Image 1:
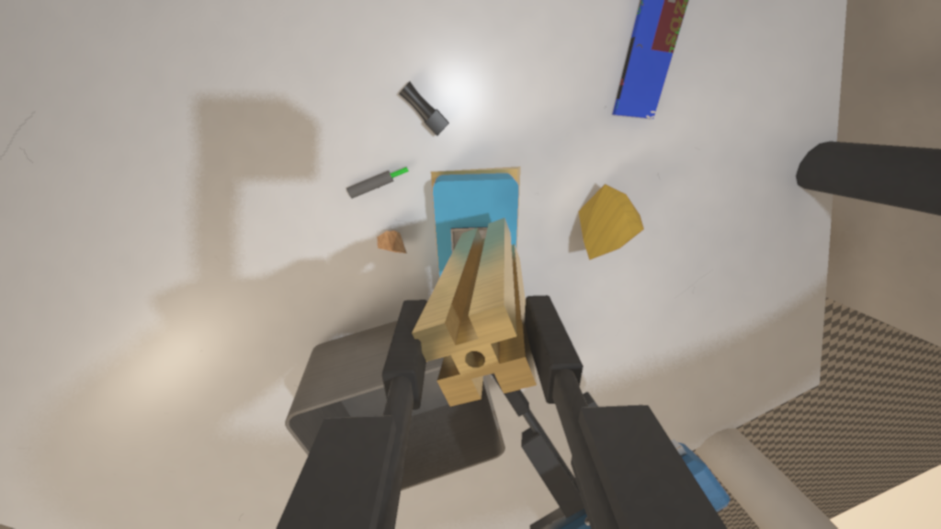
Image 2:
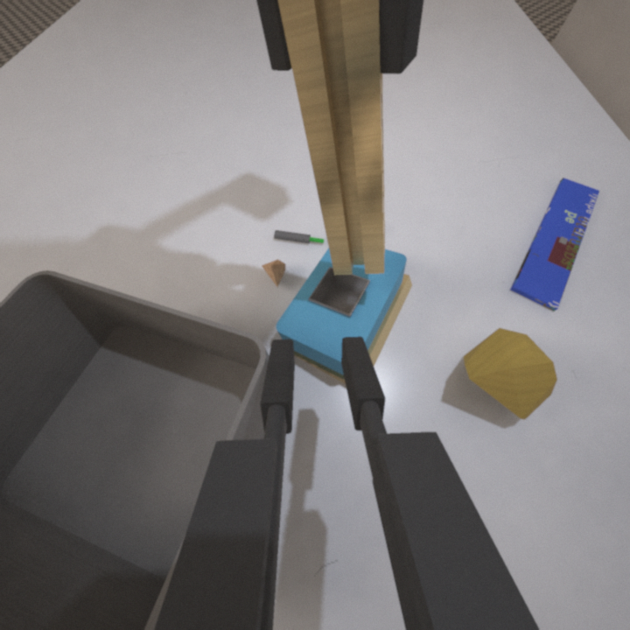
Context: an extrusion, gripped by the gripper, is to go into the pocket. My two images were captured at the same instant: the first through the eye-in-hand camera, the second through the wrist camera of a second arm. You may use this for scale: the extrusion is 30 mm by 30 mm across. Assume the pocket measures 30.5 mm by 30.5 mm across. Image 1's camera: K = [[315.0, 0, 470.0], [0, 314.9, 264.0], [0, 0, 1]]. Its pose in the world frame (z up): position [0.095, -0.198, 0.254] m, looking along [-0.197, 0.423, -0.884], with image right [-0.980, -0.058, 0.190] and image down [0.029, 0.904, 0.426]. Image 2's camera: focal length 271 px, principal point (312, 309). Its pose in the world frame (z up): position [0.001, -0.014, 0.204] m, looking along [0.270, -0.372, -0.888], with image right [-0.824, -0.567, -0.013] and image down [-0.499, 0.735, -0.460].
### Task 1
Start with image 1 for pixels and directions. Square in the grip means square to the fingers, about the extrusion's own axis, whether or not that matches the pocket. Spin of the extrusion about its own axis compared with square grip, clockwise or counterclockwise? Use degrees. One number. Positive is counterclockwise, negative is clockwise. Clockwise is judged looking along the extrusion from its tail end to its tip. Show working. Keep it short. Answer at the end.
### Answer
Across its tip, its midline runs from (470, 253) to (512, 238)
Square in the fingers, that would run from (468, 245) to (513, 246)
So it's rolled about 21° counterclockwise
Final answer: 21
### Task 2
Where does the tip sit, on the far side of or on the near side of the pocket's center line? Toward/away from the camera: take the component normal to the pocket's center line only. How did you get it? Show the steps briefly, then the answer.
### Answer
Image 1: tip at (491, 246), pocket at (473, 249)
Image 2: tip at (360, 258), pocket at (339, 289)
Let g be the gap along the axis, d the offset away from image 1's camera, and s the offset to the right in image 1
s ≈ 12.6 mm
In image 1 it looks -0.9 mm out along the axis: 0.4 g + 0.92 d - 0.06 s = -0.9
In image 2 it looks 18.2 mm out along the axis: 0.59 g - 0.73 d - 0.34 s = 18.2
Solving: g = 24.7 mm, d = -10.9 mm
Final answer: near side
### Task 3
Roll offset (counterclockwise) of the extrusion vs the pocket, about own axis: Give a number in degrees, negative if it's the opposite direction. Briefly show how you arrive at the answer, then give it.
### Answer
Across its tip, its midline runs from (470, 253) to (512, 238)
Matched to the pocket, that would run from (468, 245) to (513, 246)
So it's rolled about 21° counterclockwise
Final answer: 21
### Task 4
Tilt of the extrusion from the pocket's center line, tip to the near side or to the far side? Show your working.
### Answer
Tip at (491, 246)
50 mm back along its center line: (487, 273)
If it were straight, that would be at (499, 282)
The difference has a component of 9.8 px to the near side
At about 1.67 px/mm, that's 9.8 / 1.67 = 5.9 mm
Its tail end leans asin(5.9 / 50) = 7° that way, so its tip points to the far side
Final answer: far side
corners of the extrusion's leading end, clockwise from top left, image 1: (462, 233), (504, 217), (519, 258), (478, 272)
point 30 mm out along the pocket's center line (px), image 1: (475, 266)
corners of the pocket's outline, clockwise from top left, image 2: (330, 268), (367, 280), (348, 313), (310, 298)
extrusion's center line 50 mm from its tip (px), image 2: (352, 180)
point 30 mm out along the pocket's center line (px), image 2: (335, 261)
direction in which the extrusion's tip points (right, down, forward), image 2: [0.21, 0.64, 0.74]
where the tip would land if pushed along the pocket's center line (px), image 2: (360, 281)
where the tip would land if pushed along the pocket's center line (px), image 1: (488, 233)
